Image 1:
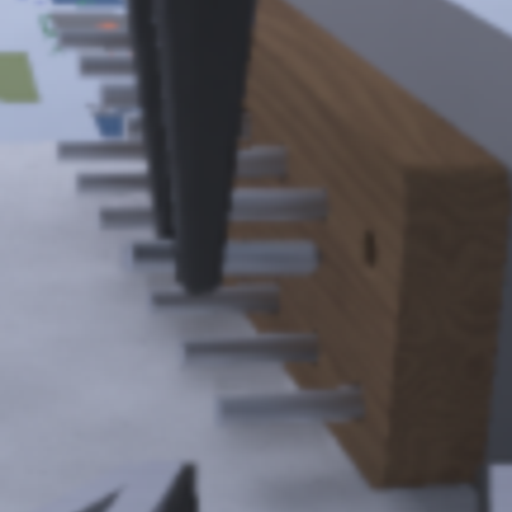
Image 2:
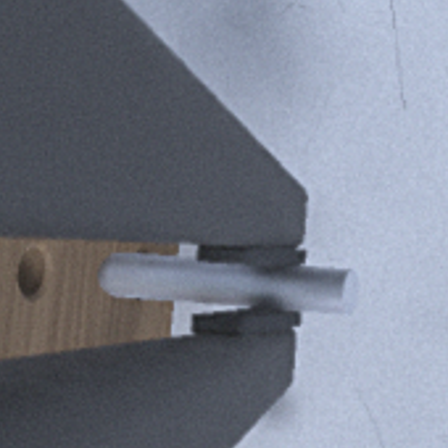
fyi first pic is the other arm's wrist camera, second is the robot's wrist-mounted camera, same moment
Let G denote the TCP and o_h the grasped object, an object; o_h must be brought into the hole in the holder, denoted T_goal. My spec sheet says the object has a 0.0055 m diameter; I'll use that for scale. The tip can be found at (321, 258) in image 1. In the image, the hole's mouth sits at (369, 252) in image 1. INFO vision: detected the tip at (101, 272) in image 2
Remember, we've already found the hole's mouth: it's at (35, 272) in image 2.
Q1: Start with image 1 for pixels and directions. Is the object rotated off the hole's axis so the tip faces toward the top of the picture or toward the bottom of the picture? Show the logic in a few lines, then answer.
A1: Tip at (321, 258)
30 mm back along its center line: (144, 256)
If it were straight, that would be at (144, 263)
The difference has a component of 7.0 px toward the top of the picture
At about 6.13 px/mm, that's 7.0 / 6.13 = 1.1 mm
Its rear end leans asin(1.1 / 30) = 2° that way, so its tip points toward the bottom of the picture
Answer: down
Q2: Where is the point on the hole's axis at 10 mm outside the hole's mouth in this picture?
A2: (312, 253)
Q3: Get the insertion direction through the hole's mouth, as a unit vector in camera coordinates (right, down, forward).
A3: [0.95, -0.06, 0.30]
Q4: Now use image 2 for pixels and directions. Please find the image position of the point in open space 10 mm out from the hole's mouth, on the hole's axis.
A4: (109, 277)
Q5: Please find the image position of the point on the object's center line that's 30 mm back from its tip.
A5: (330, 290)
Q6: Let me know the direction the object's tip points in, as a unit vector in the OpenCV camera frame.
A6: [-0.98, -0.06, 0.21]
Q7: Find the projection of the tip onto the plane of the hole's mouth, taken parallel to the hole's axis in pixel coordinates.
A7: (38, 268)
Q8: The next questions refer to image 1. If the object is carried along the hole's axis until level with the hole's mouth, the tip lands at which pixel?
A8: (369, 256)
